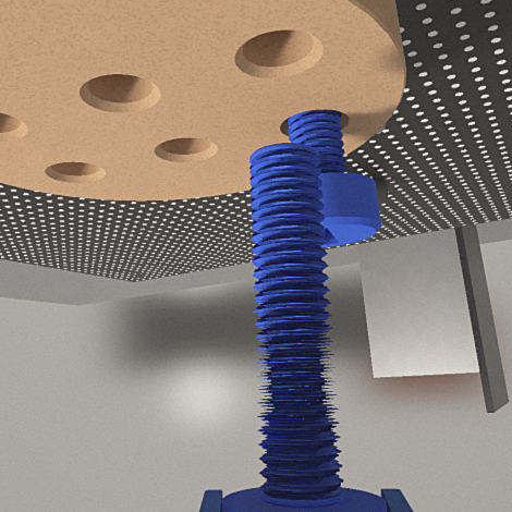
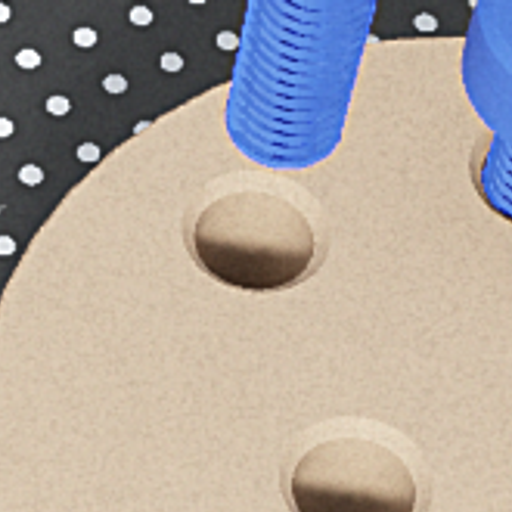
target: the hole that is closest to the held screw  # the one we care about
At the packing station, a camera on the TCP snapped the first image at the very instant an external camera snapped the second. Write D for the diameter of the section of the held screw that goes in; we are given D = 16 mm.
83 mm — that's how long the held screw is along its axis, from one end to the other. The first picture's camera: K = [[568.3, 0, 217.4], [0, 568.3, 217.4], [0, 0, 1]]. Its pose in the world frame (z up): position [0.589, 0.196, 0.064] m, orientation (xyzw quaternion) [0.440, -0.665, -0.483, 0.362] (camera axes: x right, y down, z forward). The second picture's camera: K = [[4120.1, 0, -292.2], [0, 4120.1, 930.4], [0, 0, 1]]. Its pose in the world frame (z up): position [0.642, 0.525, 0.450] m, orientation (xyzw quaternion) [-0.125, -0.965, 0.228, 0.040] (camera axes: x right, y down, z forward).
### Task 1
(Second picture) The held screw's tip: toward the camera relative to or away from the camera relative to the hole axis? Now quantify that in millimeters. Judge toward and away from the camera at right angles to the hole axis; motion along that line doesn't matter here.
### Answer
Toward, 1 mm
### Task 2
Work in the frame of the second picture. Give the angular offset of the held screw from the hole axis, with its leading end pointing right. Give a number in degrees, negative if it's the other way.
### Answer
0
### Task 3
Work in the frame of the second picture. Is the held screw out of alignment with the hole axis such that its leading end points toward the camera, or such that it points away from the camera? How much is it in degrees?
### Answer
Away, 2°
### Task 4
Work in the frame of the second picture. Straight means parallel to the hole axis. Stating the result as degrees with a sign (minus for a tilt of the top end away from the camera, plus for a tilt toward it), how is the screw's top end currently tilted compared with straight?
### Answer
+2°
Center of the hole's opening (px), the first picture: x=278, y=55
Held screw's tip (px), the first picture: x=284, y=155
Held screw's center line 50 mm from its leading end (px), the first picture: x=296, y=392
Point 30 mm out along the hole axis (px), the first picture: x=290, y=177
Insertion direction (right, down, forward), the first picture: [-0.06, -0.96, 0.27]
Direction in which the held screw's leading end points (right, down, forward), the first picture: [-0.02, -0.96, 0.27]
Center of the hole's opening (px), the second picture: x=256, y=231
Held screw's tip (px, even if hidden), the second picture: x=282, y=123
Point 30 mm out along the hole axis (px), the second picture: x=288, y=92
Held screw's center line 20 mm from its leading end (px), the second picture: x=305, y=29
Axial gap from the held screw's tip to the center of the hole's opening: 25 mm
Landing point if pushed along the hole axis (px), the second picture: x=256, y=236
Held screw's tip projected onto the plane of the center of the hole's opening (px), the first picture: x=274, y=56
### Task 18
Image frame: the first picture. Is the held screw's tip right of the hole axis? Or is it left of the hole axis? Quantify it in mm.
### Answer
Left, 1 mm
